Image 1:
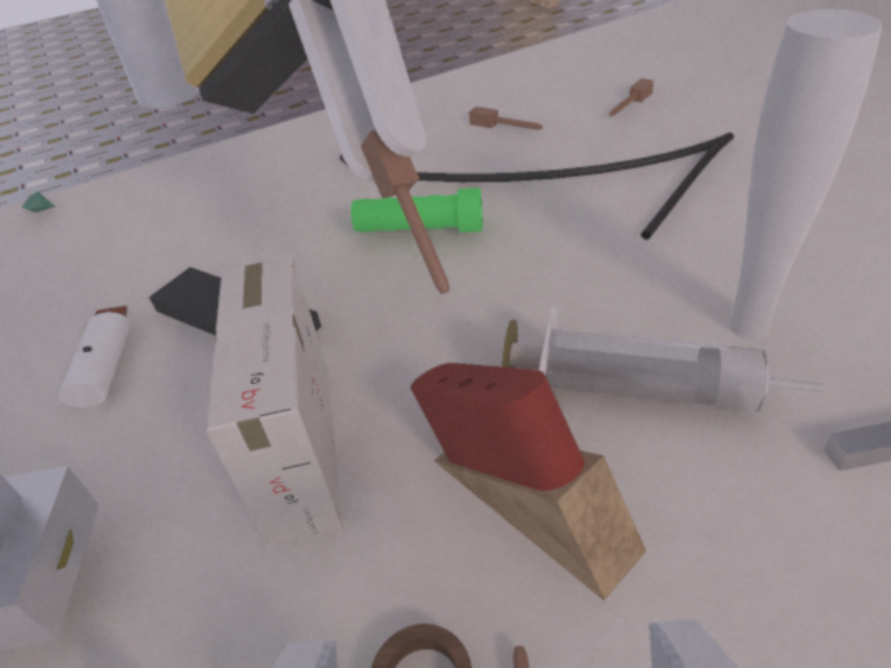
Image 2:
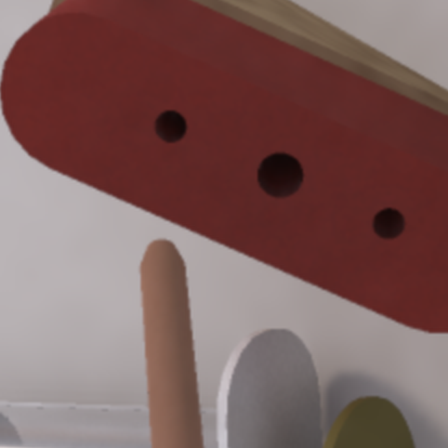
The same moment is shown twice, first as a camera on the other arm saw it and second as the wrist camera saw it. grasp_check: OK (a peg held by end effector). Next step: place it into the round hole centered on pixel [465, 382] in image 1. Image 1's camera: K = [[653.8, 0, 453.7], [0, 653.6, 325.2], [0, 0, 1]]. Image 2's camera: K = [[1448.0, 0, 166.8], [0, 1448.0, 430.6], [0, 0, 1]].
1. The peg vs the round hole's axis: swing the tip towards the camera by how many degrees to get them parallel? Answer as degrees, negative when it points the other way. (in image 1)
-20.8
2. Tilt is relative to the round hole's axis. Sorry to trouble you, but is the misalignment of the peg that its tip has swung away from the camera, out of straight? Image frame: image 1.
No
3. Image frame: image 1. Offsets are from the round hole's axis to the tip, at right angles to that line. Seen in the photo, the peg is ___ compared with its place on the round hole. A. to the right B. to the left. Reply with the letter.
A
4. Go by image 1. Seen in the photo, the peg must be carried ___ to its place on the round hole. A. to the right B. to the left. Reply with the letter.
B
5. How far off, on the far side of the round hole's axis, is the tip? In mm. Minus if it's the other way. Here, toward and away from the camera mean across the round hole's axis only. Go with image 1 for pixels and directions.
-6
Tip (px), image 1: (445, 292)
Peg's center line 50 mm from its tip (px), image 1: (381, 144)
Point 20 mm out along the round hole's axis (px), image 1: (438, 329)
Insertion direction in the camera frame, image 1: [0.43, 0.86, 0.28]
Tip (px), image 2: (161, 251)
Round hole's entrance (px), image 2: (280, 175)
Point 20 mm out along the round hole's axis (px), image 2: (267, 226)
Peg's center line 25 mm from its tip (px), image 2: (176, 430)
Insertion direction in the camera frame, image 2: [0.13, -0.42, 0.90]
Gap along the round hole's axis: 31 mm
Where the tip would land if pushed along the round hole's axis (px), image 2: (198, 167)
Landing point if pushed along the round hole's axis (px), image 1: (488, 379)
